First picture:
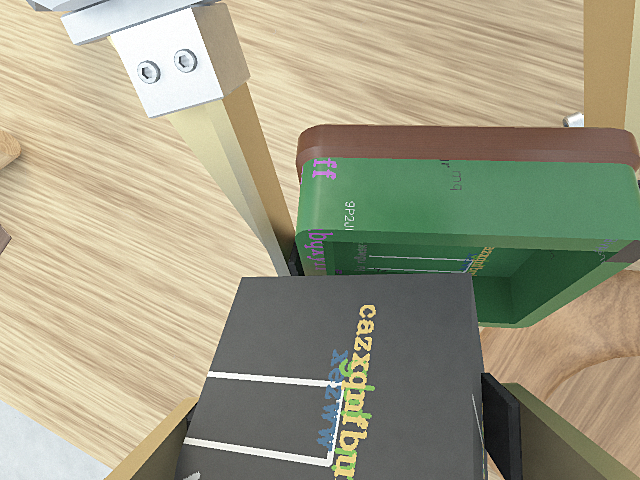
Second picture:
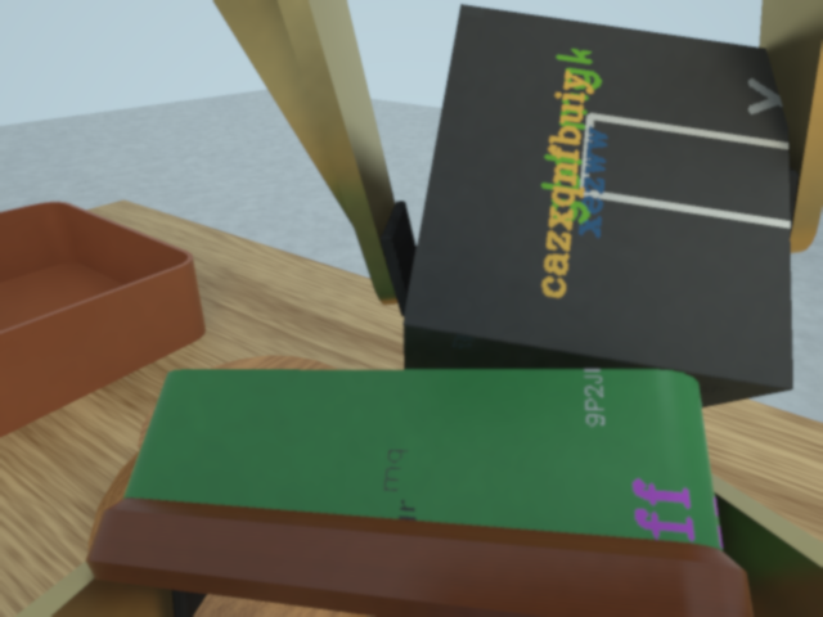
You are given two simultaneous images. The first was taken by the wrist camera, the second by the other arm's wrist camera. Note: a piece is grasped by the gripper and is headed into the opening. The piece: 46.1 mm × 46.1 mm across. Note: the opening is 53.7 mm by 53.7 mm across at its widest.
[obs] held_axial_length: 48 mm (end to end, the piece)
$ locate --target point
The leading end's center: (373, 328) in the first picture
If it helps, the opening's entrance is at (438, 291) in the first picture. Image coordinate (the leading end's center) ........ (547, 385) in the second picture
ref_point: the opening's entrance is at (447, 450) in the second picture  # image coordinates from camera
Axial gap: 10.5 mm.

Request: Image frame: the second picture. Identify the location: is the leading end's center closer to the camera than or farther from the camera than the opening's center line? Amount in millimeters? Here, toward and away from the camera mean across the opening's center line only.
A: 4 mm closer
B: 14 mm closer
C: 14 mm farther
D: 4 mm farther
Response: A
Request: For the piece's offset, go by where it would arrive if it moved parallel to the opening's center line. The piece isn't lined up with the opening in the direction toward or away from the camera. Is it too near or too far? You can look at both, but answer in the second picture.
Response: Too near
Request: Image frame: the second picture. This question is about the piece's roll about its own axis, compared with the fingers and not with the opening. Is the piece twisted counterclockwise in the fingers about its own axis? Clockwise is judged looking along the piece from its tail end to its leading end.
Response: yes
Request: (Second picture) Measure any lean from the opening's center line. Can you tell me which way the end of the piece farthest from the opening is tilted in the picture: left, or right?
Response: Right
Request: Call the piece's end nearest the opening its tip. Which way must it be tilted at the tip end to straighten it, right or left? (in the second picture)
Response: right
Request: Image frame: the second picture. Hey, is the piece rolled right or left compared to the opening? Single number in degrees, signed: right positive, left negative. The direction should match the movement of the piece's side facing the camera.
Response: 17
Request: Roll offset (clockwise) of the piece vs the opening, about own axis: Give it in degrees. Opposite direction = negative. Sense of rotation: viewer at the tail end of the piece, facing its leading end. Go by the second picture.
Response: -17
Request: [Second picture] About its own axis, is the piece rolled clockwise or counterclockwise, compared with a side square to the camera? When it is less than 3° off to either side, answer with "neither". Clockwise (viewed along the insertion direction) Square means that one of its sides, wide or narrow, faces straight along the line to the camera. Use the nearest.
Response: counterclockwise
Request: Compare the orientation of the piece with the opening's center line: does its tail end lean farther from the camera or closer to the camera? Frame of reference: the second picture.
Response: closer
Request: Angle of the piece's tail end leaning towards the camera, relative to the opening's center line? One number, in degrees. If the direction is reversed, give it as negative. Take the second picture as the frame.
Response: 12
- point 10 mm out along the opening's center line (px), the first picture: (440, 332)
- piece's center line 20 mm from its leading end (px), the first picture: (361, 418)
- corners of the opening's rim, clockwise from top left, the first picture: (321, 241), (618, 252), (515, 324), (332, 314)
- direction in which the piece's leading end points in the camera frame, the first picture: [0.19, -0.80, 0.57]
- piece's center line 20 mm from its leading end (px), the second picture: (559, 267)
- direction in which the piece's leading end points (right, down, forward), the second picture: [-0.17, 0.95, -0.27]
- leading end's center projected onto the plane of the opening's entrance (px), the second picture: (547, 451)
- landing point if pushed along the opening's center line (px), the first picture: (374, 285)
